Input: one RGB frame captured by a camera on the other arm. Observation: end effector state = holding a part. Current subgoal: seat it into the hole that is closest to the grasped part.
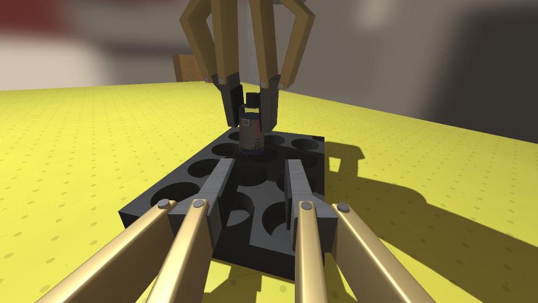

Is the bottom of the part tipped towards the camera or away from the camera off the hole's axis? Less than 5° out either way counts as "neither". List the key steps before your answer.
If it were straight, the part would be seen about 64° from end-on
It's seen about 64° from end-on
Its back end leans 64 - 64 = 0°
=> neither

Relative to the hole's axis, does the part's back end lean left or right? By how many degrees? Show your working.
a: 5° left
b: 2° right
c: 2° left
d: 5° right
Bottom at [251, 150]
50 mm back along its center line: [252, 104]
If it were straight, that would be at [250, 104]
The difference has a component of 1.7 px right
At about 1.03 px/mm, that's 1.7 / 1.03 = 1.7 mm
Its back end leans asin(1.7 / 50) = 2° that way, so its bottom points left
=> b

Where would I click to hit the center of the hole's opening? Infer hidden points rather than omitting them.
[262, 154]

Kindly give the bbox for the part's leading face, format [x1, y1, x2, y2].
[241, 146, 261, 155]

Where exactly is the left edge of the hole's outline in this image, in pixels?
[246, 154]

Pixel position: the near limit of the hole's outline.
[263, 162]

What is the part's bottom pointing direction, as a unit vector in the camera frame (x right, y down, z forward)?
[-0.06, 0.90, 0.42]

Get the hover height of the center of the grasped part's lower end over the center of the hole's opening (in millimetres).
2.3

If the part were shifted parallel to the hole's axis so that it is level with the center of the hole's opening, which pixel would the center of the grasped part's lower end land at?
[251, 152]
